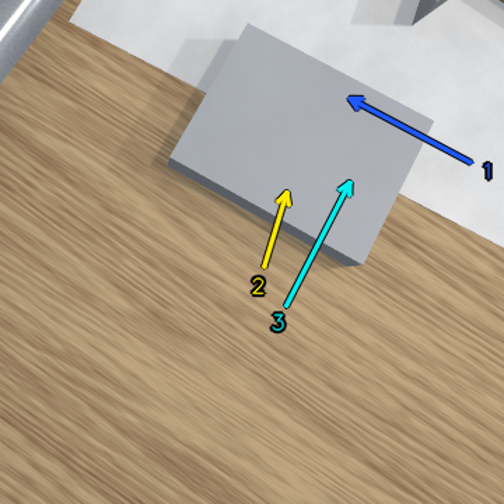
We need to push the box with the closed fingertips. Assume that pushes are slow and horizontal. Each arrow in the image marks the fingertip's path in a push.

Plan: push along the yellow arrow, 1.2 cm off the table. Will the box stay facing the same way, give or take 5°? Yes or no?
Yes
